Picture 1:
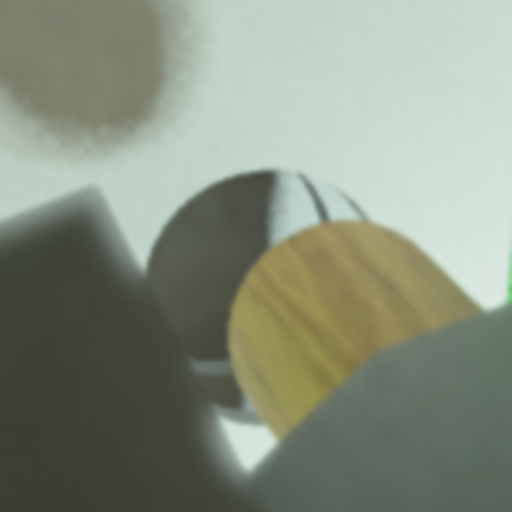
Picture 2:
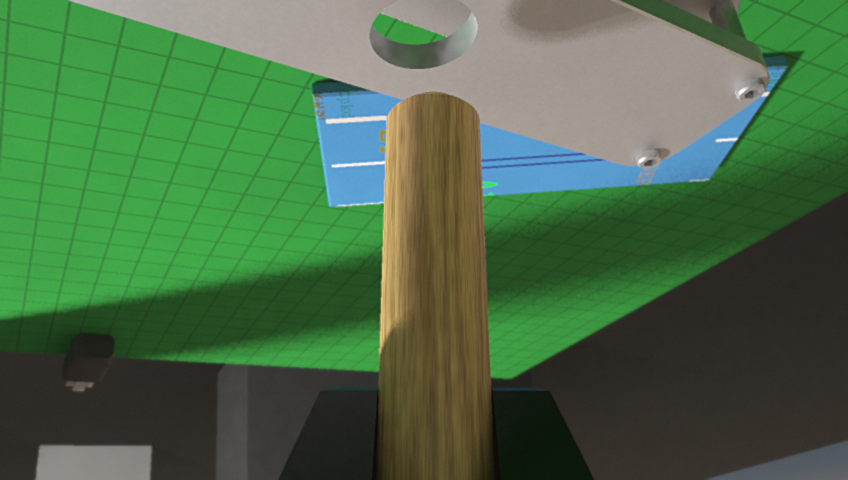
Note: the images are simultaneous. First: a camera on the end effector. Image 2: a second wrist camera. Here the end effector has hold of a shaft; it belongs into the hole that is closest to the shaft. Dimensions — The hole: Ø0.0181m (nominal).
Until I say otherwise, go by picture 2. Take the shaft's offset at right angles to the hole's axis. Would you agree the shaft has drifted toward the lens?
No

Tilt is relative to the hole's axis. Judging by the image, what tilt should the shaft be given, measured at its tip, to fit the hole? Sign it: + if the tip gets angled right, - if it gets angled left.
-6°

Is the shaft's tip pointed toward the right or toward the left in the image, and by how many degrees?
Toward the right, 6°

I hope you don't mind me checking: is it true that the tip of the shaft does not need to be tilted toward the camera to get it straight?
No
